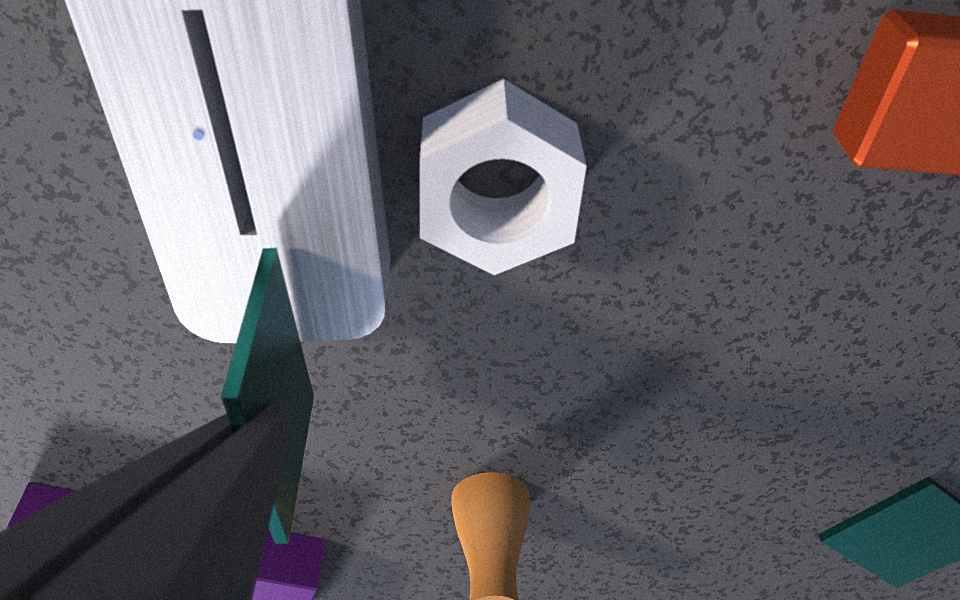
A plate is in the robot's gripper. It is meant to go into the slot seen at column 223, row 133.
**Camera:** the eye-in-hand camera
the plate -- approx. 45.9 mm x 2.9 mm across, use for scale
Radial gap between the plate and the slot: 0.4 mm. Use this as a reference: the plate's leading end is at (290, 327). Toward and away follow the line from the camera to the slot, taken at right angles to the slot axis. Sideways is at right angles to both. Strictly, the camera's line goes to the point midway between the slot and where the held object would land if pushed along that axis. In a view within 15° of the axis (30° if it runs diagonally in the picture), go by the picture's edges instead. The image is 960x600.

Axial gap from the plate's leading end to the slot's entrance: 1.9 mm
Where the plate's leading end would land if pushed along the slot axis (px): (292, 322)
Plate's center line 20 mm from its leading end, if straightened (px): (275, 394)
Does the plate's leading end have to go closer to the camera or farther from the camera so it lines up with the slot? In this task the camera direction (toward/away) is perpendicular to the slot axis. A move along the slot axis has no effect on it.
Closer
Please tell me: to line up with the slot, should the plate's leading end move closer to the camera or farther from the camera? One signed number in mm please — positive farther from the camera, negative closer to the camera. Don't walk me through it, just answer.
-41.3
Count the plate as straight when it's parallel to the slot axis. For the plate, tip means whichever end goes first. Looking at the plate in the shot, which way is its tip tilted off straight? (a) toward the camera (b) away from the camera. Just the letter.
a
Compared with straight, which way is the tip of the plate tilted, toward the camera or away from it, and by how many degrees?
Toward the camera, 2°
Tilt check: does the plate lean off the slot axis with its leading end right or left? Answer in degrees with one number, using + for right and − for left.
-1
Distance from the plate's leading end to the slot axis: 47.6 mm
